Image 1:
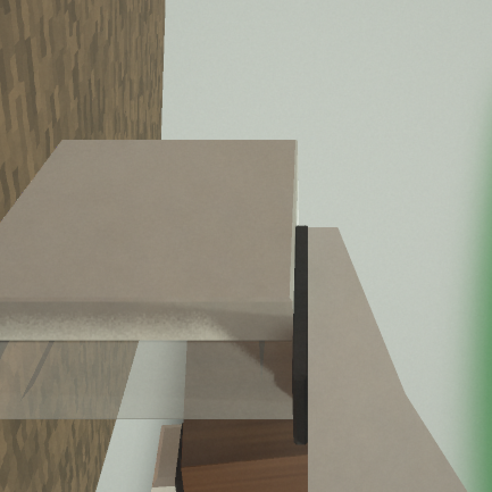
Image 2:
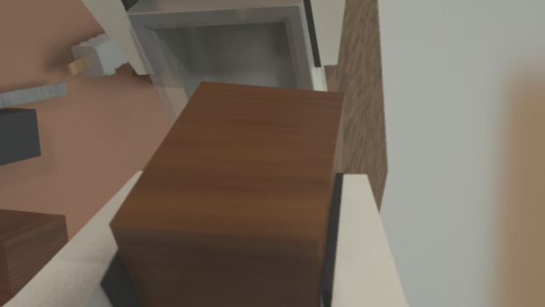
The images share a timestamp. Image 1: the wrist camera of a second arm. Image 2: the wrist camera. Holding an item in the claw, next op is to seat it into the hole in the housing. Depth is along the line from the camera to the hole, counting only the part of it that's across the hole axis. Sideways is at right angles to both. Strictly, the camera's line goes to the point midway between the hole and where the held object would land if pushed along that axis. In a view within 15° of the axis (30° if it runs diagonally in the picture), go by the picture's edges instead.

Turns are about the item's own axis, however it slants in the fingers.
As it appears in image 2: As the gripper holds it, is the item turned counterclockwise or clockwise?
clockwise
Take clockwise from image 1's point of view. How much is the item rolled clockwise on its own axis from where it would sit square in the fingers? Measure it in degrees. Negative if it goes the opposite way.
-3
